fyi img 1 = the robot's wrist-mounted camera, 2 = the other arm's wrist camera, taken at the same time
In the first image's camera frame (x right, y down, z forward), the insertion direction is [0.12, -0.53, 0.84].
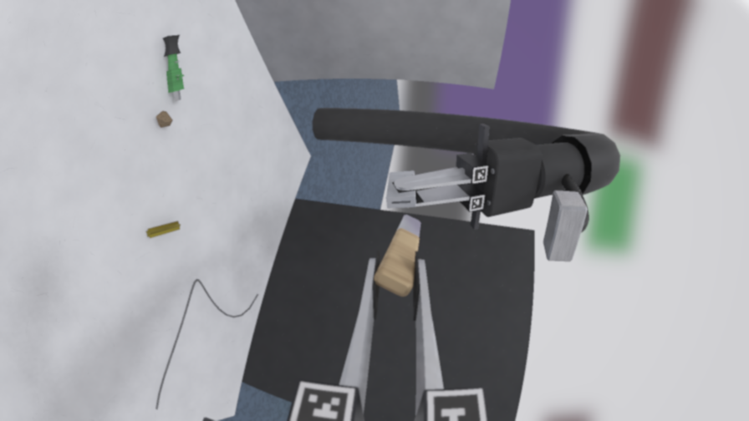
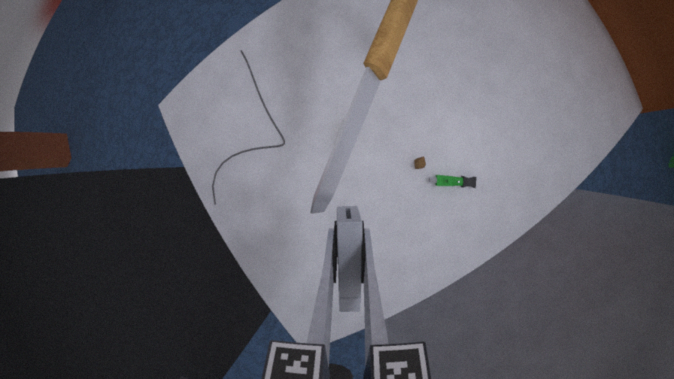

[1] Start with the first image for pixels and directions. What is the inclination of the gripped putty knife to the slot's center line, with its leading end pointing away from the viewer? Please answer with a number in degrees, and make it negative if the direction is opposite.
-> 23.6
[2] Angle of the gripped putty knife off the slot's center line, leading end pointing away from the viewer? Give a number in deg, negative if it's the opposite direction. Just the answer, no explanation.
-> 23.6
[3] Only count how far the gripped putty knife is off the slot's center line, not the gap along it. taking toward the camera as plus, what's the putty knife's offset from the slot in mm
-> -13.6 mm
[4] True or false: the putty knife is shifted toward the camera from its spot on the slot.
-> False
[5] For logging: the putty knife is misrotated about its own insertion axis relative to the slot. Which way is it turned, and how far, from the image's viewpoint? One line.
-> clockwise 28.5 degrees
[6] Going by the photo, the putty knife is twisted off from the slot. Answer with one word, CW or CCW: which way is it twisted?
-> CW
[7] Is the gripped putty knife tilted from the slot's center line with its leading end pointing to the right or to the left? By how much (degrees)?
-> right, 4.0 deg
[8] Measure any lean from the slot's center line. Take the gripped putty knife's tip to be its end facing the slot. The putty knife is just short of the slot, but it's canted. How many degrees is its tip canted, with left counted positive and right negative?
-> -4.0°
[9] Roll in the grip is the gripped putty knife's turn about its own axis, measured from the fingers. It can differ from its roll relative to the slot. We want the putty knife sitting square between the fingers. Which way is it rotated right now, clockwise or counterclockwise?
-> Right now it's rotated clockwise, by 24.6°.
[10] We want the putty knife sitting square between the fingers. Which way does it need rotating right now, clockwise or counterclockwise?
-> It needs rotating counterclockwise, by 24.6°.
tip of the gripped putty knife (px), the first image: [412, 218]
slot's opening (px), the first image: [400, 202]
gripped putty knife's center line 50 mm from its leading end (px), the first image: [409, 230]
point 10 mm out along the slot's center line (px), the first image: [400, 208]
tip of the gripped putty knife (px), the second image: [317, 212]
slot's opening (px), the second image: [348, 213]
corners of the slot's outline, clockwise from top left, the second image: [345, 208], [350, 208], [351, 218], [346, 219]
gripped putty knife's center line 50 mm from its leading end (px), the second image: [359, 108]
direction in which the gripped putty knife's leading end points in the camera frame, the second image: [-0.37, 0.91, 0.17]
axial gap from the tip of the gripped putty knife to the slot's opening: 3.9 mm
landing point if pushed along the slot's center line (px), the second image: [317, 220]
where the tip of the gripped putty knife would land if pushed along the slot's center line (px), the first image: [412, 215]
